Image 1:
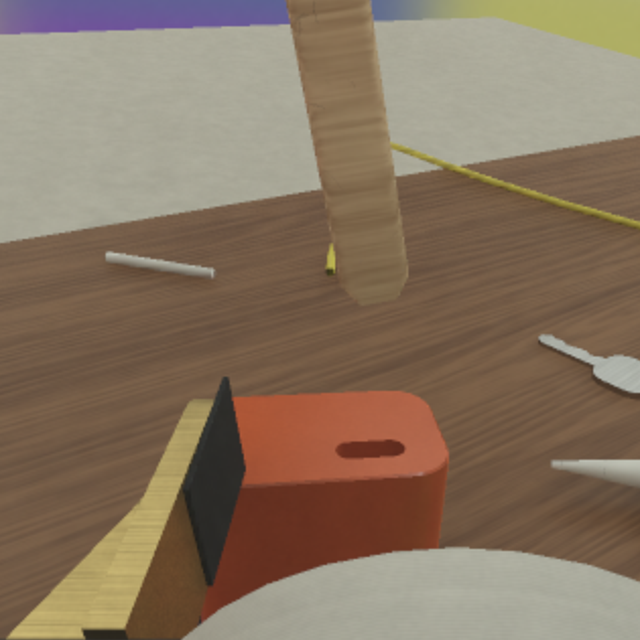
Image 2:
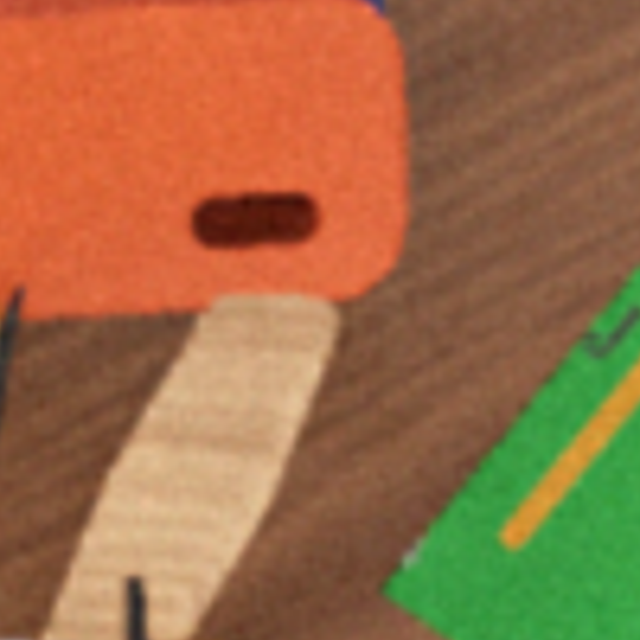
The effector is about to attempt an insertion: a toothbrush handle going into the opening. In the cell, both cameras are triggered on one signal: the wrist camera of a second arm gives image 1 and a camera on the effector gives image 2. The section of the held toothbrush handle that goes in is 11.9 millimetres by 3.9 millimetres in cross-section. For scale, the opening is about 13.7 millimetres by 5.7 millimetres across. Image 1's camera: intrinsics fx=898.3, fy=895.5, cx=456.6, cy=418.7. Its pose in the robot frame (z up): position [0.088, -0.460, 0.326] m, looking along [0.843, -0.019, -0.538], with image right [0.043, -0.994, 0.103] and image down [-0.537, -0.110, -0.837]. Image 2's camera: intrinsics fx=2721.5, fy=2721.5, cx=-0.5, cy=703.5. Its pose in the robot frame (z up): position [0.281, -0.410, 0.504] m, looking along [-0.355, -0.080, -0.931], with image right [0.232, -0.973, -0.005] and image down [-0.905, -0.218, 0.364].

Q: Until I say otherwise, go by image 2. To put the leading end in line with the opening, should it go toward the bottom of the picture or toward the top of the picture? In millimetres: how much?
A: 1.5 mm up

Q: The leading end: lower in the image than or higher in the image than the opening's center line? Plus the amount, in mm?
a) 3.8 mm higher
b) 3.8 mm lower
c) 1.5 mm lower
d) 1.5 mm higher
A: c

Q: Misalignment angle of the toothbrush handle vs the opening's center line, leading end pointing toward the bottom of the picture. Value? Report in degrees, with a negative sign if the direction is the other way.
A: -0.5

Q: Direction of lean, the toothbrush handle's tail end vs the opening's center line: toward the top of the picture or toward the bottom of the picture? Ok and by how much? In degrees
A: 0.5 deg down

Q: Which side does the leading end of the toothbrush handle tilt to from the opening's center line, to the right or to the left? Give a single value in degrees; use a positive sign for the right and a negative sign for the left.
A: 11.8

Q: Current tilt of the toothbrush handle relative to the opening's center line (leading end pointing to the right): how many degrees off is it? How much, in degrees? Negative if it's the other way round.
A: 11.8
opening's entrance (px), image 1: x=370, y=449
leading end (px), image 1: x=378, y=299
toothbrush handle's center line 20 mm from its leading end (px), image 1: x=359, y=190
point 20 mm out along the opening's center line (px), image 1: x=376, y=360
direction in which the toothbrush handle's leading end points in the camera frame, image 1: [0.10, 0.81, 0.58]
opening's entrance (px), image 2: x=255, y=220
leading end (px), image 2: x=278, y=307
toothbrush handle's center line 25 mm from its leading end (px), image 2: x=244, y=376
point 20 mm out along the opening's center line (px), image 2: x=272, y=261
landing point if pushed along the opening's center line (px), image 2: x=249, y=234
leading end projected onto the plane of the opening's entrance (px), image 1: x=368, y=453

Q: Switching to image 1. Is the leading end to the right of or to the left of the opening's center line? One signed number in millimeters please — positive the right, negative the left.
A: -0.3
